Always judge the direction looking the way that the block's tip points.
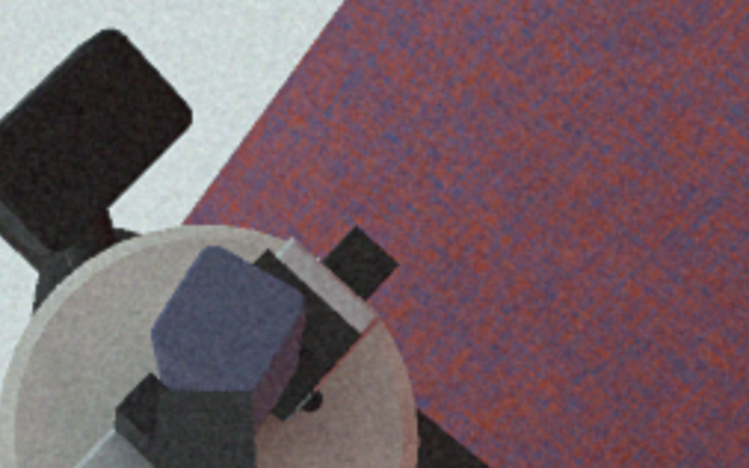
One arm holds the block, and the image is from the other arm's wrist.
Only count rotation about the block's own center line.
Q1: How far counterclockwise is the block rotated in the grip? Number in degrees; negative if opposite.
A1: -11
